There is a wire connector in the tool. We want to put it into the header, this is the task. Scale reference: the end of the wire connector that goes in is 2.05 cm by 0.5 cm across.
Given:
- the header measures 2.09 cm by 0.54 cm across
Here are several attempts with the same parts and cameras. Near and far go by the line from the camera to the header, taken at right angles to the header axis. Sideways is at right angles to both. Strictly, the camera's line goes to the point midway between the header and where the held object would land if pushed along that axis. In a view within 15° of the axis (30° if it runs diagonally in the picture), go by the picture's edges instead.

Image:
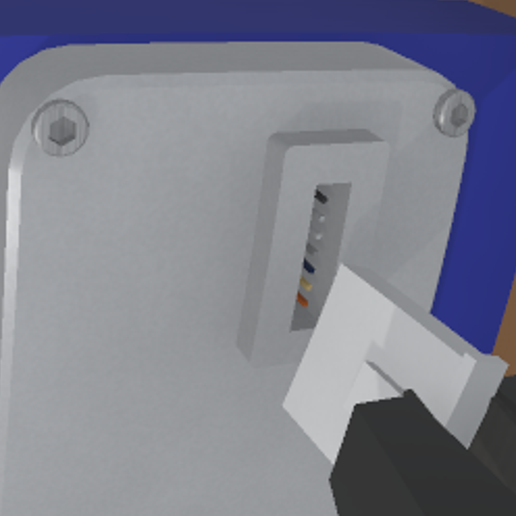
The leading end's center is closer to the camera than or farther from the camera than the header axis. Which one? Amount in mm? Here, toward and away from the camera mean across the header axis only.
Farther, 6.0 mm
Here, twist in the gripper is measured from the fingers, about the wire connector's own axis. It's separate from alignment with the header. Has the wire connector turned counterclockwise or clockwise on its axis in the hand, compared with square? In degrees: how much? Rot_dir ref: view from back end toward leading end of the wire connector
Clockwise, 15°

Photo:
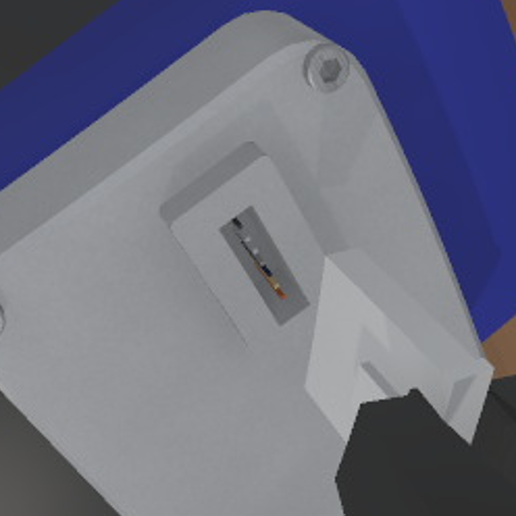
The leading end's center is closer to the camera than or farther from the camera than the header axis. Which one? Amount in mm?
Farther, 3.6 mm
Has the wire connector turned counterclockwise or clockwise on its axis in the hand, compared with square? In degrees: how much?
Counterclockwise, 5°

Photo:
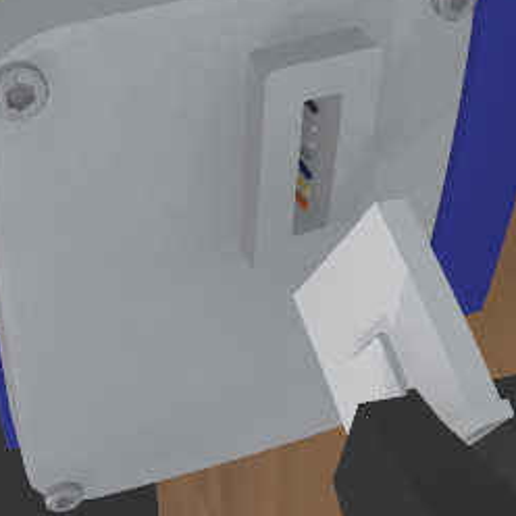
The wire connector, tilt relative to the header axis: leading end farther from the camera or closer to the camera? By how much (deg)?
Closer, 16°
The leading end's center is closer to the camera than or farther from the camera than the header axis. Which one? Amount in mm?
Farther, 4.6 mm
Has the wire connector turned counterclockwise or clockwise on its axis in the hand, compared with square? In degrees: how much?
Clockwise, 6°

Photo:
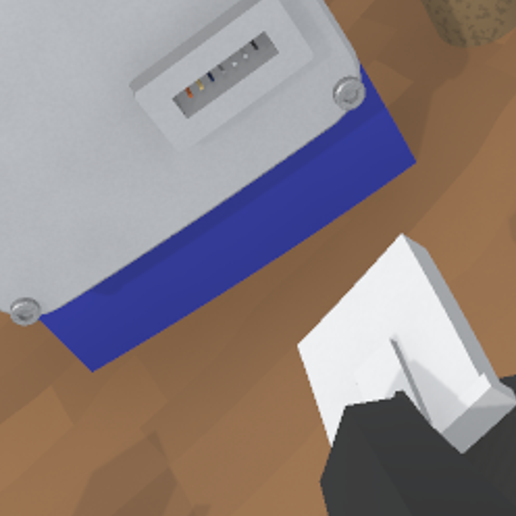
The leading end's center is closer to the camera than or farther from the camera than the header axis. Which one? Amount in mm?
Farther, 4.1 mm
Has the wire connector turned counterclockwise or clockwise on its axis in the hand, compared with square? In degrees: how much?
Clockwise, 27°

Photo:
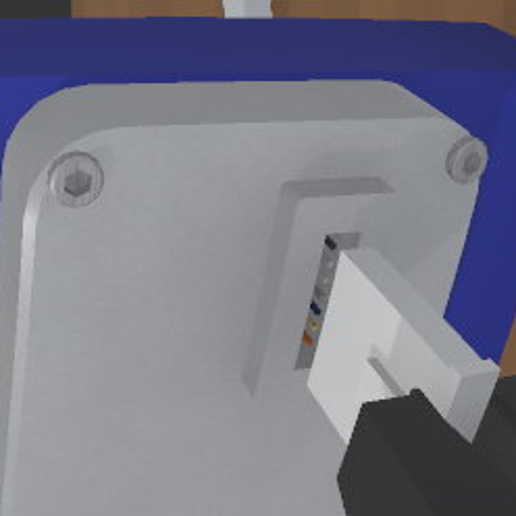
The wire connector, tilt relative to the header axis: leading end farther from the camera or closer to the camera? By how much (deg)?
0°
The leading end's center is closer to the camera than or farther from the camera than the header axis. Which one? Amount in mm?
0.0 mm
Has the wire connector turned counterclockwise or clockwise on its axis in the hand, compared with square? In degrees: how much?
0°

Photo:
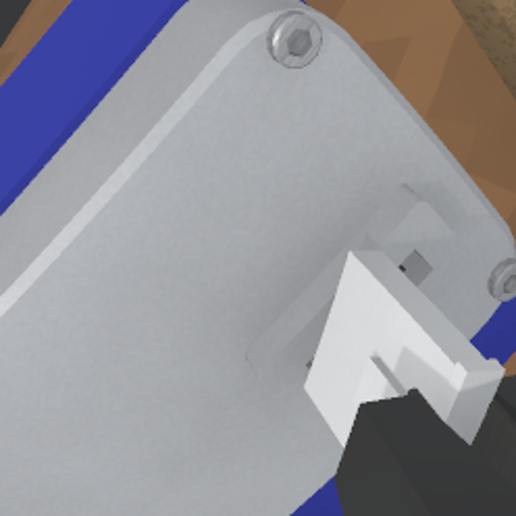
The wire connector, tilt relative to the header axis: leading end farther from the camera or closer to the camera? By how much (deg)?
Farther, 2°
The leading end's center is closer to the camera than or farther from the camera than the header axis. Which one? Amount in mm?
Closer, 3.8 mm
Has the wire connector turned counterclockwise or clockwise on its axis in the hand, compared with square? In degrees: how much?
Clockwise, 5°

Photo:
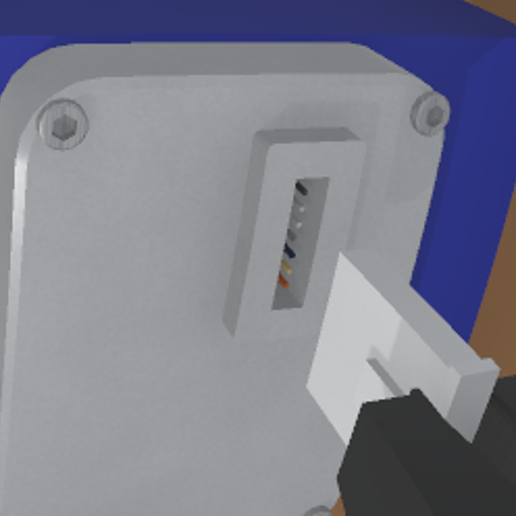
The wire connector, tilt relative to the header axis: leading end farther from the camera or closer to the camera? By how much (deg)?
0°
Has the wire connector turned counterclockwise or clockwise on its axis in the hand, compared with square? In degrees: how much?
0°

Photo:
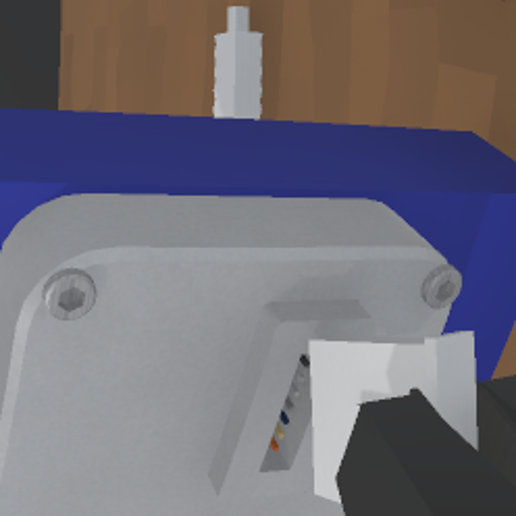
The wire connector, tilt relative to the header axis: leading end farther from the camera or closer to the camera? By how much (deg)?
Farther, 25°
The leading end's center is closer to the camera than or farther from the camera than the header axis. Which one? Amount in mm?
Closer, 3.4 mm
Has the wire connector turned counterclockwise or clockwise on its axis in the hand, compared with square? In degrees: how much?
Counterclockwise, 1°
